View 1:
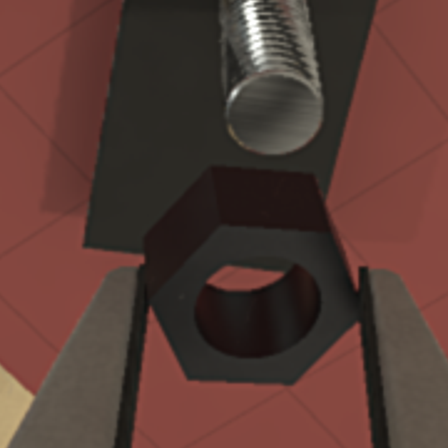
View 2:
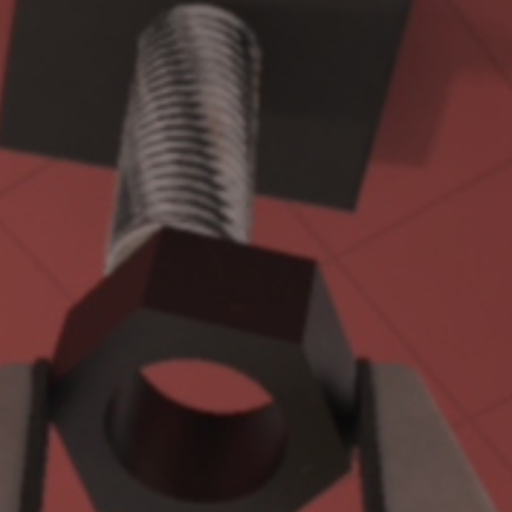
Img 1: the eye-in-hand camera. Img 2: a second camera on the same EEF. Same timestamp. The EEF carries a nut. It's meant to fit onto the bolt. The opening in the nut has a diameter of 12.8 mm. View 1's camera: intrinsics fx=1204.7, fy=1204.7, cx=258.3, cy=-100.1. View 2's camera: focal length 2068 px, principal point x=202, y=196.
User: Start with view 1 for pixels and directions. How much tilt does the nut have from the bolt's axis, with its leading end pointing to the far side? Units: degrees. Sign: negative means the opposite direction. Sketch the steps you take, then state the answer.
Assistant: Leading end at x=245, y=242
10 mm back along its center line: x=258, y=307
If it were straight, that would be at x=248, y=307
The difference has a component of 1.0 px to the far side
At about 7.99 px/mm, that's 1.0 / 7.99 = 0.1 mm
Its tail end leans asin(0.1 / 10) = 1° that way, so its leading end points to the near side
Answer: -1
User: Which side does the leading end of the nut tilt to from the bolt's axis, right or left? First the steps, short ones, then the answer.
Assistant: Leading end at x=245, y=242
10 mm back along its center line: x=258, y=307
If it were straight, that would be at x=248, y=307
The difference has a component of 9.1 px right
At about 10.06 px/mm, that's 9.1 / 10.06 = 0.9 mm
Its tail end leans asin(0.9 / 10) = 5° that way, so its leading end points left
Answer: Left
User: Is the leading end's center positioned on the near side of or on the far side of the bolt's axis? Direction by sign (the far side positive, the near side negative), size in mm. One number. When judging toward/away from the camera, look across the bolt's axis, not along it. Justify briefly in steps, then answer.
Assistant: View 1: leading end at x=245, y=242, bolt at x=274, y=115
View 2: leading end at x=215, y=343, bolt at x=174, y=282
Let g be the gap along the axis, d the offset away from view 1's camera, and s the offset to the right in view 1
s ≈ -4.5 mm
In view 1 it looks 13.0 mm out along the axis: 0.54 g + 0.84 d + 0.02 s = 13.0
In view 2 it looks 4.1 mm out along the axis: 0.59 g - 0.79 d + 0.14 s = 4.1
Solving: g = 15.5 mm, d = 5.6 mm
Answer: +5.6
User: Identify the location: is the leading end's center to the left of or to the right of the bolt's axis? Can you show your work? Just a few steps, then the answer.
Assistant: Leading end at x=245, y=242, bolt at x=274, y=115
Gap along the axis ≈ 15.5 mm
Pushed straight on, it lands at x=240, y=158
Its miss has a component of 37.8 px left
Scale that way ≈ 8.47 px/mm
Offset = 37.8 / 8.47 = 4.5 mm
Answer: Left
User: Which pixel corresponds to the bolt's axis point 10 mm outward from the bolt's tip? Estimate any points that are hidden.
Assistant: x=280, y=164
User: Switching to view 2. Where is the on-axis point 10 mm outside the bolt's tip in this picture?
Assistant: x=166, y=359
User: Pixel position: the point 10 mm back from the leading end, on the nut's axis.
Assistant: x=195, y=431
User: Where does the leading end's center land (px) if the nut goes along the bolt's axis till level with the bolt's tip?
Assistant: x=224, y=223
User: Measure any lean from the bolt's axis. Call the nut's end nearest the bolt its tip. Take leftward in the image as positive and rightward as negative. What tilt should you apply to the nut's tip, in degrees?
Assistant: 5°
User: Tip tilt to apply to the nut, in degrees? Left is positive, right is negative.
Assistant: +5°
